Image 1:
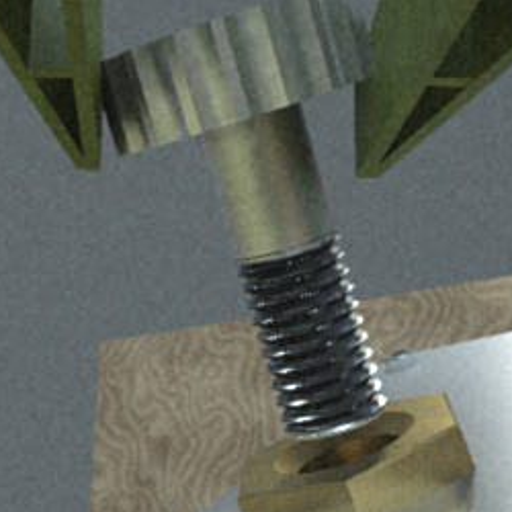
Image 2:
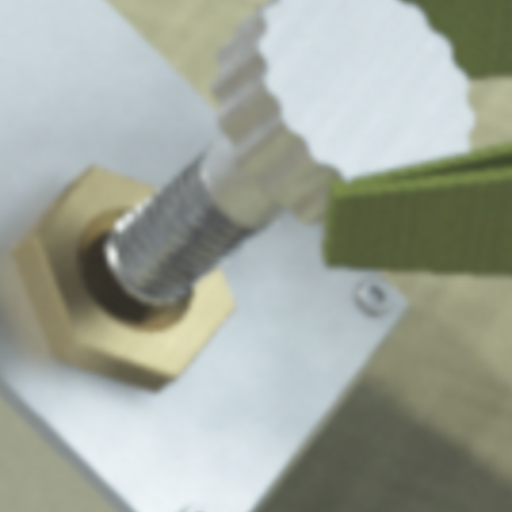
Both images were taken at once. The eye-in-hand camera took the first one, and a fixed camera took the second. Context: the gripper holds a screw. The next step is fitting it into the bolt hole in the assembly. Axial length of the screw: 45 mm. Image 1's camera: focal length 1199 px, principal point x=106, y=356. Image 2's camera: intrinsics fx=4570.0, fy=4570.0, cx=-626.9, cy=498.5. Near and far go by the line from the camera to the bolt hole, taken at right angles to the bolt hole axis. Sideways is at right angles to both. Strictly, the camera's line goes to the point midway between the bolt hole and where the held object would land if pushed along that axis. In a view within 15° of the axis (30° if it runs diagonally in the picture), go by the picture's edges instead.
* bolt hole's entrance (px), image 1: x=343, y=441
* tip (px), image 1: x=335, y=421
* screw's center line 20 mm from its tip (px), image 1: x=286, y=252
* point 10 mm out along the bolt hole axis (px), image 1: x=312, y=360
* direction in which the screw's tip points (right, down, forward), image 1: [0.30, 0.94, 0.18]
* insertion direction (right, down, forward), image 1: [0.37, 0.92, 0.14]
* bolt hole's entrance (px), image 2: x=136, y=270
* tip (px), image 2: x=147, y=262
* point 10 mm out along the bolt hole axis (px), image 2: x=180, y=237
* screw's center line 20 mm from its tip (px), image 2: x=241, y=185
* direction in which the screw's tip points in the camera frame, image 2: [-0.41, 0.40, 0.82]
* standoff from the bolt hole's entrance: 2.5 mm
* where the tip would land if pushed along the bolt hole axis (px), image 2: x=136, y=270
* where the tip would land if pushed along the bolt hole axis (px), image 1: x=343, y=441

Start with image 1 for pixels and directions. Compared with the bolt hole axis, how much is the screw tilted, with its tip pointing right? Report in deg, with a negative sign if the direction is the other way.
-4

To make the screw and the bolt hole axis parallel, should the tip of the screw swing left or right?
right

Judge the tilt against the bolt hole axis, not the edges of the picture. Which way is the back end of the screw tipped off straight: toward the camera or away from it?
The back end is tipped toward the camera.

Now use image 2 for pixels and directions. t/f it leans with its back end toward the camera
false

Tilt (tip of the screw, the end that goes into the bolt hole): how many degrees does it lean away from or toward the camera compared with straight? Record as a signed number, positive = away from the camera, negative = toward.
-4°

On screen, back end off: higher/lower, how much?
Higher, 2°
